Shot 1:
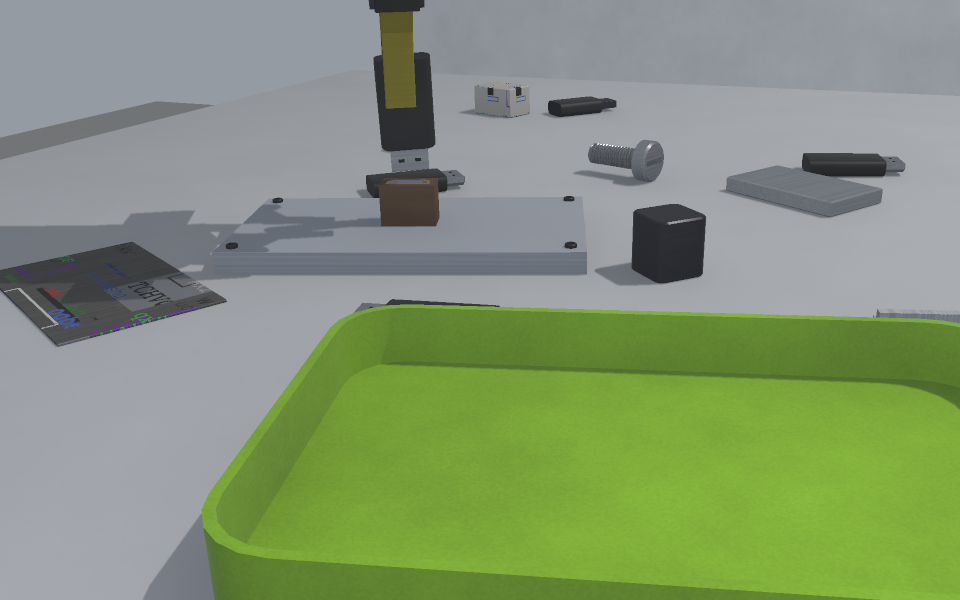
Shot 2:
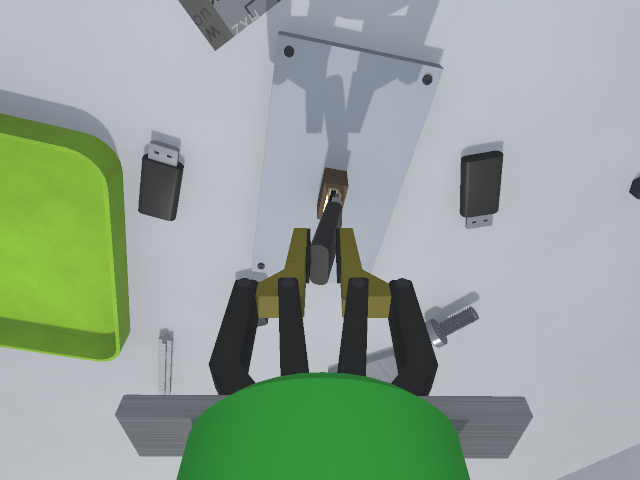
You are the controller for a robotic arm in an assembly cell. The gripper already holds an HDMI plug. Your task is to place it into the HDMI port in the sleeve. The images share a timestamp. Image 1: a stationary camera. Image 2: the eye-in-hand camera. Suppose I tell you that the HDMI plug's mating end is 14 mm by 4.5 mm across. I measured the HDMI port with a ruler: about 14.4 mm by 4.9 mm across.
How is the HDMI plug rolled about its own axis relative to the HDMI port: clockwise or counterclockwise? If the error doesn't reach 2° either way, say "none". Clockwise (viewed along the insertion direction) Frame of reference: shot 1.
Counterclockwise

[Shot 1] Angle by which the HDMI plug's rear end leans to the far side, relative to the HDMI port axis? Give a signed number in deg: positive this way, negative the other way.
-11.3

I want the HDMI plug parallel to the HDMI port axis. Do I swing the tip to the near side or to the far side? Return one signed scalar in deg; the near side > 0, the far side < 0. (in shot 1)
11.3

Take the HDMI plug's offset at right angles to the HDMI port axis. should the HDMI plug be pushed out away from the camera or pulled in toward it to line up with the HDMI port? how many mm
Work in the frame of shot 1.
pulled in toward the camera, 2.3 mm
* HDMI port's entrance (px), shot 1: (408, 181)
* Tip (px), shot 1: (410, 168)
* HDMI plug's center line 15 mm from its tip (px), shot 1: (407, 131)
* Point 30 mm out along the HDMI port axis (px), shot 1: (404, 101)
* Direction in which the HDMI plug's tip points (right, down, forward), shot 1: [0.03, 0.84, 0.54]
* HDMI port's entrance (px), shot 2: (332, 203)
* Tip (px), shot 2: (337, 210)
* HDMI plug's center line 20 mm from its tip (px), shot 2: (329, 233)
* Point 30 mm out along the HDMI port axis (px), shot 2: (333, 240)
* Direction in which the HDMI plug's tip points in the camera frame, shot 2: [0.20, -0.57, 0.80]
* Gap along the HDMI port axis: 4.6 mm
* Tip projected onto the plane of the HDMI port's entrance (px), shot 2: (336, 205)
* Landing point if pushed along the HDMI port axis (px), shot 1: (411, 180)
